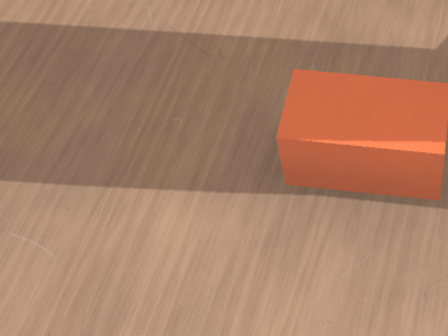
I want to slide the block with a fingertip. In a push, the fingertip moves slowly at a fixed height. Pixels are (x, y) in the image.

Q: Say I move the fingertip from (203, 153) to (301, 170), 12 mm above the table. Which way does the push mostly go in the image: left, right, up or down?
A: right

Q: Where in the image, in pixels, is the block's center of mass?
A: (366, 134)

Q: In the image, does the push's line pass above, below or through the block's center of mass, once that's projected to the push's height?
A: Below it

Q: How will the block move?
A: It slides, and turns counterclockwise by about 10° (seen from above).
